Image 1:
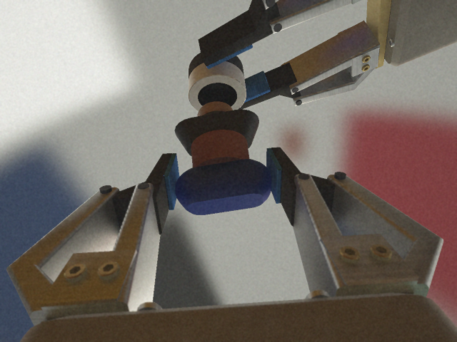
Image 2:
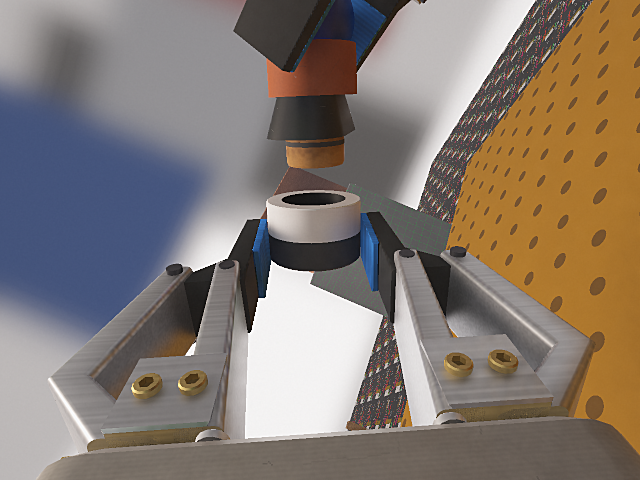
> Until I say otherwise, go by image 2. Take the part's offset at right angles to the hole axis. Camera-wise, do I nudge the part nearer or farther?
nearer

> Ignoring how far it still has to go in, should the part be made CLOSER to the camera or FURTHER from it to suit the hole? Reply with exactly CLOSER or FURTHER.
CLOSER

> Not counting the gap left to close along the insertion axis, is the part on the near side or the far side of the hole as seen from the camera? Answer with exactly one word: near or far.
far

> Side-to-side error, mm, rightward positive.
1.3 mm

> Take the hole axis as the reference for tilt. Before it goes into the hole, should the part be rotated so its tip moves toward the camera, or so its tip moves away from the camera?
It should be rotated so its tip moves toward the camera.

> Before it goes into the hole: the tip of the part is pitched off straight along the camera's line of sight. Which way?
Away from the lens

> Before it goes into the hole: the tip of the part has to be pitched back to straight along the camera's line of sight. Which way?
Toward the lens
